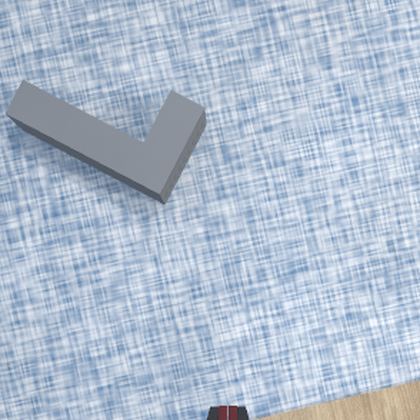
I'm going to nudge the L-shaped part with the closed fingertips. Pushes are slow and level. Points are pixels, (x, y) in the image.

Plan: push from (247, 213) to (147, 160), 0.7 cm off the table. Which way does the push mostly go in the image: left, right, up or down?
left

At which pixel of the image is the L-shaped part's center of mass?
(117, 141)

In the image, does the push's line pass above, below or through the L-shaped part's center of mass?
Through it

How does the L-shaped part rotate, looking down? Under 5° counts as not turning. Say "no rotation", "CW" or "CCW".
no rotation
